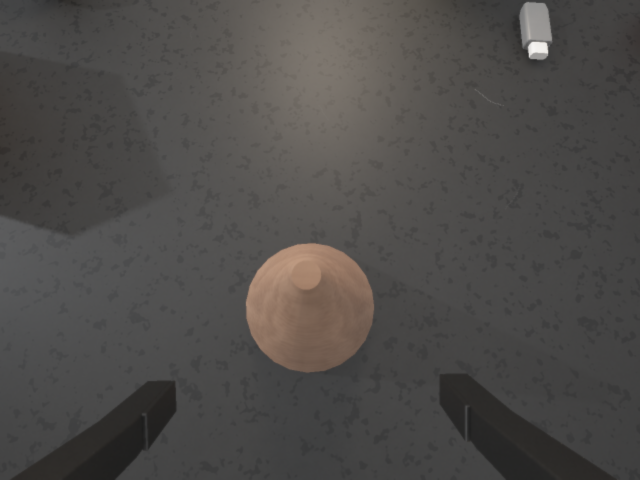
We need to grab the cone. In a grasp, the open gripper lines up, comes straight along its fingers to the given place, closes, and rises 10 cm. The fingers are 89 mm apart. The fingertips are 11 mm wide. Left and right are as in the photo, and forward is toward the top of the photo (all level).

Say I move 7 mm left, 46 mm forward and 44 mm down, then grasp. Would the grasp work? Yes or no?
Yes

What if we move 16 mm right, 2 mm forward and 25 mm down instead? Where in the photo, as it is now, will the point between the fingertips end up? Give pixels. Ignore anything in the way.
[349, 381]

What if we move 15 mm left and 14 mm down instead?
[268, 388]

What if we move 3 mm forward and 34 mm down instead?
[310, 378]

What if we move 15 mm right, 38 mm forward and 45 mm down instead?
[343, 299]

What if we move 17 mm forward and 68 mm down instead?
[311, 345]

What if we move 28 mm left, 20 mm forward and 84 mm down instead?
[262, 340]

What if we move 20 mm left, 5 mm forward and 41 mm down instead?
[265, 372]
